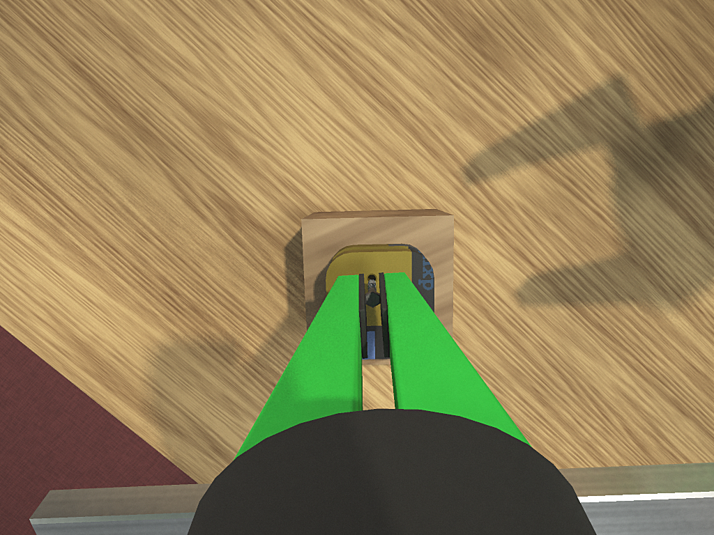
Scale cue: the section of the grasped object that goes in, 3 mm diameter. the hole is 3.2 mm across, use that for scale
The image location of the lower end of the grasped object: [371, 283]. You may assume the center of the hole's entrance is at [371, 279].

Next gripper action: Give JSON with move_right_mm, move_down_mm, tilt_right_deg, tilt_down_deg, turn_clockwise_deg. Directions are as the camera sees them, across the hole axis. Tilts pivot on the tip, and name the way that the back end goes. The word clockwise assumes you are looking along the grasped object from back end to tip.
{"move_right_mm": 0.0, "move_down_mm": 0.0, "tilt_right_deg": 0, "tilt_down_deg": 0, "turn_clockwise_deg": 0}
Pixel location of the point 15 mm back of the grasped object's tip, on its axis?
[372, 292]
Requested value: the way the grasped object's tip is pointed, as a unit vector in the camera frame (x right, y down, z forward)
[0.02, -0.18, 0.98]
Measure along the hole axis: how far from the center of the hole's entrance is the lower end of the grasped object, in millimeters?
Can't tell exactly when looking along the axis: about 5 to 24 mm. A look from the side would help.
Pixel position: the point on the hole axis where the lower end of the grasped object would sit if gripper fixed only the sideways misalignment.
[371, 283]
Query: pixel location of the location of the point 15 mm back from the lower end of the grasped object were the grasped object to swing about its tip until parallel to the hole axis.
[372, 292]
